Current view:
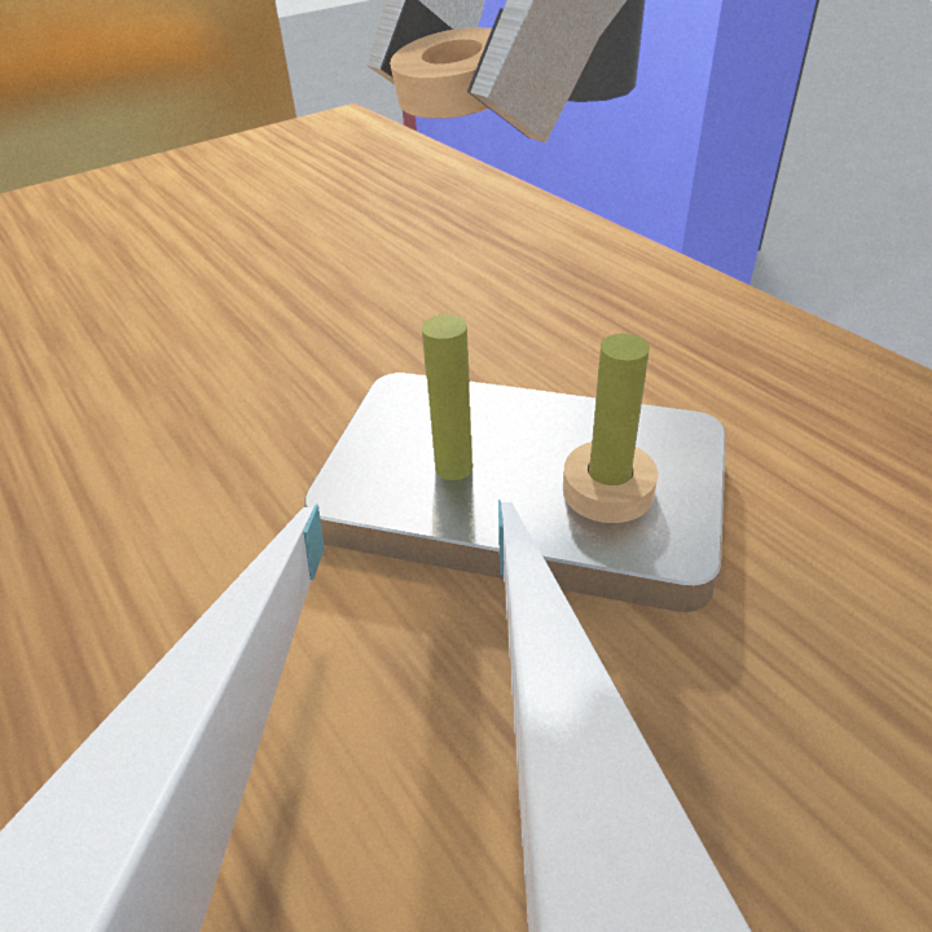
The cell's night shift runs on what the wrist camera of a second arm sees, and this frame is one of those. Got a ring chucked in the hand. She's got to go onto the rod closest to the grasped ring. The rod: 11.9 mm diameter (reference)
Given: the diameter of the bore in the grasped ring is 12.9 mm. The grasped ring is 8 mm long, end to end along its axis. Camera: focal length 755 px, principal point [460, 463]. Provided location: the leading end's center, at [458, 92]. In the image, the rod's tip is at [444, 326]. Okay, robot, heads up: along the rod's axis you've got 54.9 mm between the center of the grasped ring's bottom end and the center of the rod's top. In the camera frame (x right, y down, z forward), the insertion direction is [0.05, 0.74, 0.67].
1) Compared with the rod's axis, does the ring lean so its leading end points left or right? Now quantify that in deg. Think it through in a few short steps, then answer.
Leading end at [458, 92]
10 mm back along its center line: [450, 42]
If it were straight, that would be at [455, 40]
The difference has a component of 5.3 px left
At about 4.82 px/mm, that's 5.3 / 4.82 = 1.1 mm
Its back end leans asin(1.1 / 10) = 6° that way, so its leading end points right
Answer: right, 6°
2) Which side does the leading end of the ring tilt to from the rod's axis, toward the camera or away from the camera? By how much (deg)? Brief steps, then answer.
If it were straight, the ring would be seen about 74° from end-on
It's seen about 69° from end-on
Its back end leans 74 - 69 = 5° toward the camera, so its leading end points away from the camera
Answer: away, 5°
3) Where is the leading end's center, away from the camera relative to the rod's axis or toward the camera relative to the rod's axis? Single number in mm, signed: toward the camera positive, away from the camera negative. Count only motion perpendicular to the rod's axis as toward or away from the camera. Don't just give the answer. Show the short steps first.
Leading end at [458, 92], rod at [444, 326]
Gap along the axis ≈ 54.9 mm
Pushed straight on, it lands at [467, 313]
Its miss has a component of 11.1 px away from the camera
Scale that way ≈ 2.0 px/mm
Offset = 11.1 / 2.0 = 5.6 mm
Answer: -5.6
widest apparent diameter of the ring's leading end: 121 px
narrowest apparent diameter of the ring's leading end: 48 px
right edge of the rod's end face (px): [467, 324]
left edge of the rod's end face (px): [421, 327]
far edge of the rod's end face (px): [443, 314]
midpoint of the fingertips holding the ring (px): [455, 104]
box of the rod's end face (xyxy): [421, 314, 466, 338]
